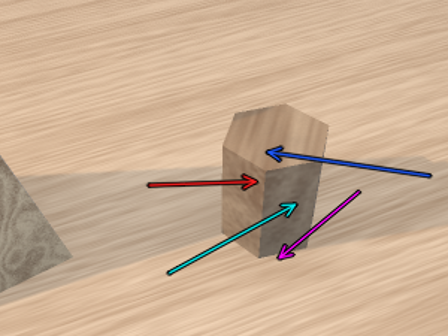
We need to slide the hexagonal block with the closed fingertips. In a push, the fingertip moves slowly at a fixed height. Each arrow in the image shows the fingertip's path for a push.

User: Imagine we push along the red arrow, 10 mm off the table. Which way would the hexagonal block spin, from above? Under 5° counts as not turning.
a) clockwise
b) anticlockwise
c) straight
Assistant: a
